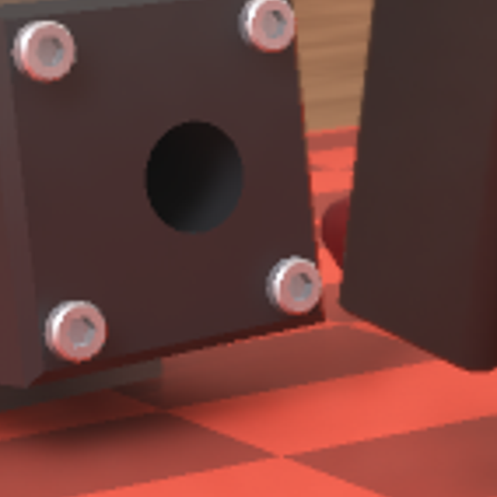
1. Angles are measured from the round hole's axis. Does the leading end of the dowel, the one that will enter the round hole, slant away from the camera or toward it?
away
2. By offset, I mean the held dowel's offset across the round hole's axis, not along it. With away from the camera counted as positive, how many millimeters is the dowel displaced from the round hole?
-5 mm
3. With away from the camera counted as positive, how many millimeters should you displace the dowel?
5 mm
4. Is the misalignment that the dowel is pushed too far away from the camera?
No
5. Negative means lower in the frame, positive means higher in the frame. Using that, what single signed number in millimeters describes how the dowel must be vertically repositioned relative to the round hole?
+4 mm
